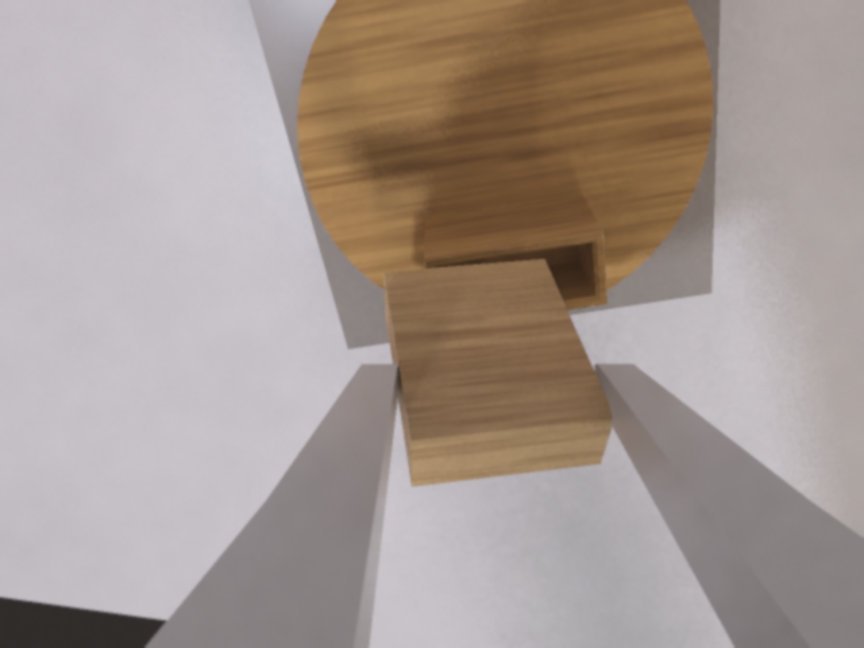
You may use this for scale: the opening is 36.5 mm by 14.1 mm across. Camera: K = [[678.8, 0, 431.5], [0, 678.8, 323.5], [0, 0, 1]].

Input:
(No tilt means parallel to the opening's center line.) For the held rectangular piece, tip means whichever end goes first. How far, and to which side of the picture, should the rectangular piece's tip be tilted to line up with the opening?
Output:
6.1° to the right

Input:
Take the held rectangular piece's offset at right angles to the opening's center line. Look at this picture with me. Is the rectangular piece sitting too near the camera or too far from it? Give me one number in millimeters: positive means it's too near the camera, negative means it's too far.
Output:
+4.0 mm

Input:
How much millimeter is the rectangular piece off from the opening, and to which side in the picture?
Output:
12.5 mm to the left

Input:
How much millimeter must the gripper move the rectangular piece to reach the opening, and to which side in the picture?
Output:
12.5 mm to the right

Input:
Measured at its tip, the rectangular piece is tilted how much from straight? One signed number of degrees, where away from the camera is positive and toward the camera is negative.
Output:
-14.7°

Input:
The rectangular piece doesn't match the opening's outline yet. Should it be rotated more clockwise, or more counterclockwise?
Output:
It should be rotated more counterclockwise.

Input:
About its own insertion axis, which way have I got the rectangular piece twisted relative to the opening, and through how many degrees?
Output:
Clockwise, through 10.2 degrees.
